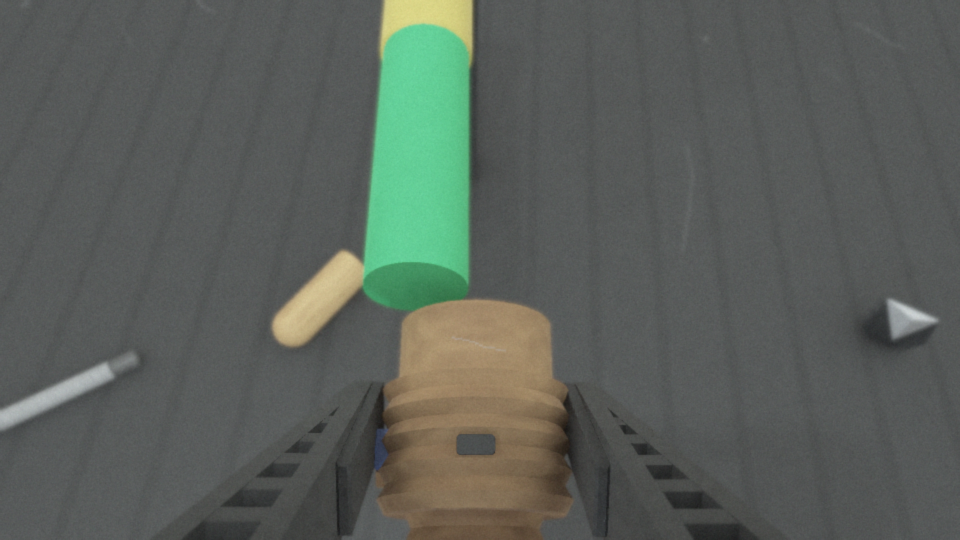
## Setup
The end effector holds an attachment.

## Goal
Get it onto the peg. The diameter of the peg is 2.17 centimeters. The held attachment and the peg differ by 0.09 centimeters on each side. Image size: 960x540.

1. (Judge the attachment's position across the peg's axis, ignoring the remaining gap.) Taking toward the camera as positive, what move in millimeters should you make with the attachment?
6.9 mm
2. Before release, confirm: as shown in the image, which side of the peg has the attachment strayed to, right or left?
Right
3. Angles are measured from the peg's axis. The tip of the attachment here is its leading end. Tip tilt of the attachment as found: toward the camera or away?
As found, the tip is tilted 5° toward the camera.
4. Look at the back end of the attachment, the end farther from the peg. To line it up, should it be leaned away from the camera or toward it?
Toward it
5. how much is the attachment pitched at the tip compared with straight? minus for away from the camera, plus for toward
+5°
